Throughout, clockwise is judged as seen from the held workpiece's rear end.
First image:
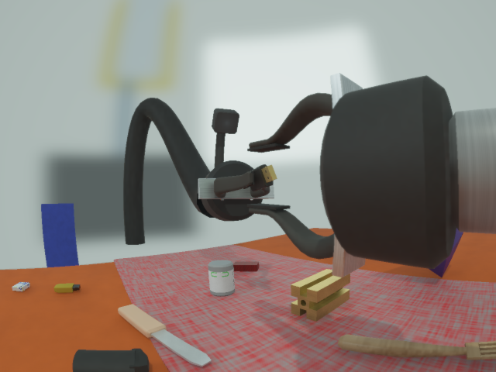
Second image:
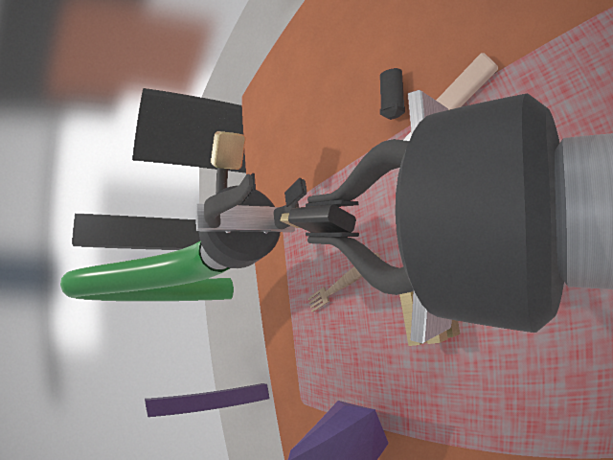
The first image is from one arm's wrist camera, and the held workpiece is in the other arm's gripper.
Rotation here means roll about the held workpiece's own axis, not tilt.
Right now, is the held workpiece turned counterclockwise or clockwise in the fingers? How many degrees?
20° clockwise
